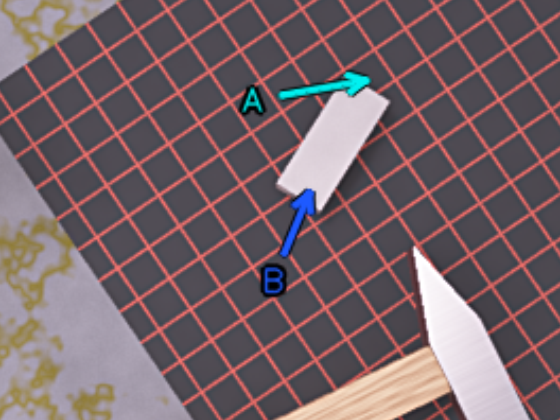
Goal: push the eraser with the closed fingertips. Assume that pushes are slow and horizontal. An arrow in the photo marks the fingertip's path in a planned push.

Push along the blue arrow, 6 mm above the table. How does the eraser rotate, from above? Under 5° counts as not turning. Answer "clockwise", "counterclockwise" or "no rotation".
no rotation
